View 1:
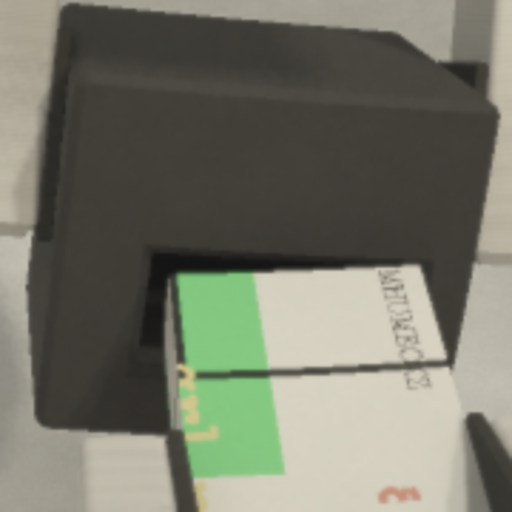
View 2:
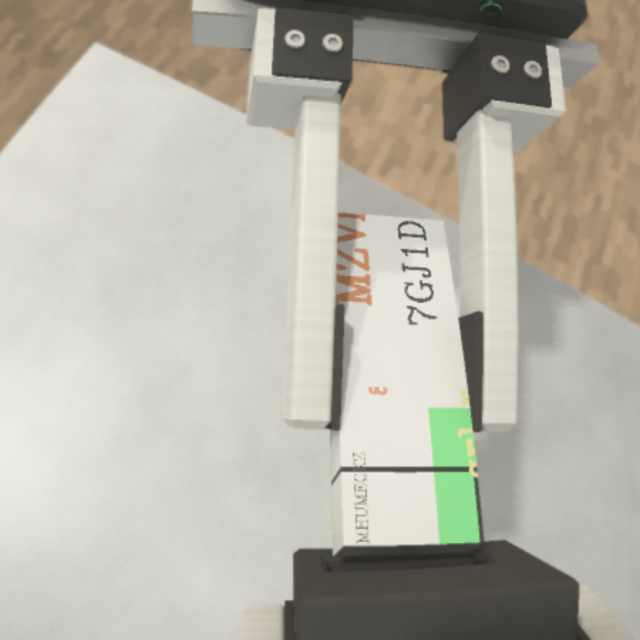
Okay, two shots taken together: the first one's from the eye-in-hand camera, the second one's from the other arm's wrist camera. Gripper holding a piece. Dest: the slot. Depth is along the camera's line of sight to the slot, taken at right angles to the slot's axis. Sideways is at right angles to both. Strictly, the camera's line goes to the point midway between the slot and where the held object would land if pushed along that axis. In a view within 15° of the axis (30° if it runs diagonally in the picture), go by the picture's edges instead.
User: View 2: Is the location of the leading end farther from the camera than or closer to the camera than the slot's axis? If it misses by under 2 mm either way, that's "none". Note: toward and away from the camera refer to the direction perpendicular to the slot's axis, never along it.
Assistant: closer
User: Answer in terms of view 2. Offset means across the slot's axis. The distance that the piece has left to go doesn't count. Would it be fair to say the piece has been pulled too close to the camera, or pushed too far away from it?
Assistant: pulled
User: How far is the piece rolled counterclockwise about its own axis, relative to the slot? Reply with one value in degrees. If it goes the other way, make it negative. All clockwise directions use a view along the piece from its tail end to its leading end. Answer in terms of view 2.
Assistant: 7
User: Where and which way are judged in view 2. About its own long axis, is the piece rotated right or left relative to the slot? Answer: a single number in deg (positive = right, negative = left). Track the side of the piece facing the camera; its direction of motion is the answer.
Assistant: 7
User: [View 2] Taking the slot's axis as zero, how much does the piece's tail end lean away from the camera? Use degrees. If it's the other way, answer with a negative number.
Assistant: 22
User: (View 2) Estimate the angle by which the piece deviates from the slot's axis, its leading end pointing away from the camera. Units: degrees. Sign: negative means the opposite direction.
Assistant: -22
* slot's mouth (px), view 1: (281, 321)
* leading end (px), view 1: (291, 305)
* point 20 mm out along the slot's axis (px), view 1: (319, 396)
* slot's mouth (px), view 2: (405, 560)
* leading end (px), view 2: (408, 550)
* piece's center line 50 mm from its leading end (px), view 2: (391, 327)
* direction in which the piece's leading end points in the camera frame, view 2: [0.00, 0.83, -0.56]
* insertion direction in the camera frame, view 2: [0.00, 0.98, -0.21]
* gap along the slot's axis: 2.8 mm
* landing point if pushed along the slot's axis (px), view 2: (408, 563)
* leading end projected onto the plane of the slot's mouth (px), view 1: (286, 296)
